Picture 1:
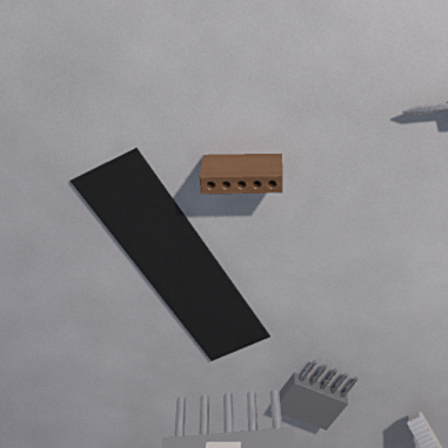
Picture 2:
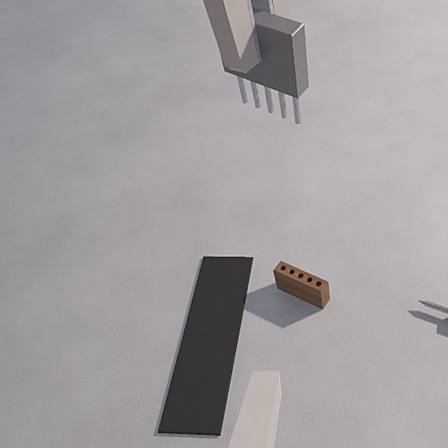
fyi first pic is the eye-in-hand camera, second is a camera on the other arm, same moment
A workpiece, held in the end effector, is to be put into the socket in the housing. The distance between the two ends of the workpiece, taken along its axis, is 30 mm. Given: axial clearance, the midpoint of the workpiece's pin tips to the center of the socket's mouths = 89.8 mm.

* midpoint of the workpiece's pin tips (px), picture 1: [228, 395]
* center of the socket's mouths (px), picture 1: [241, 185]
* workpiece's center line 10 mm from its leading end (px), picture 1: [228, 435]
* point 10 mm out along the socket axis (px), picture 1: [240, 200]
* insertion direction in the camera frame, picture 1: [-0.04, -0.48, 0.88]
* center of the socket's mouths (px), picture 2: [300, 275]
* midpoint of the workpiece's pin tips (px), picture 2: [271, 111]
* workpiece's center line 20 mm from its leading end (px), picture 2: [261, 52]
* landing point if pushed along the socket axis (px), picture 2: [299, 277]
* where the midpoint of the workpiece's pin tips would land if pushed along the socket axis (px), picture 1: [243, 188]
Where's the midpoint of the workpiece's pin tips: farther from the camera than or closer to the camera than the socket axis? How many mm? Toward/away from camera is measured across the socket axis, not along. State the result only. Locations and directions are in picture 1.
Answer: 1.3 mm farther
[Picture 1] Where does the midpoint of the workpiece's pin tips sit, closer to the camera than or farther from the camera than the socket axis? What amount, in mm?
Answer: 1.3 mm farther
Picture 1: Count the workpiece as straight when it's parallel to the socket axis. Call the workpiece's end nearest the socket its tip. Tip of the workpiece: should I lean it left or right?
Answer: Right.
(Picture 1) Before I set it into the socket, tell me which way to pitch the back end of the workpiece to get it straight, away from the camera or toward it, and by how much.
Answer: Toward the camera by 3°
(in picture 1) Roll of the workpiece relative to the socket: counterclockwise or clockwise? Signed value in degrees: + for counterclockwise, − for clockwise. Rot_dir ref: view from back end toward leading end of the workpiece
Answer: 0
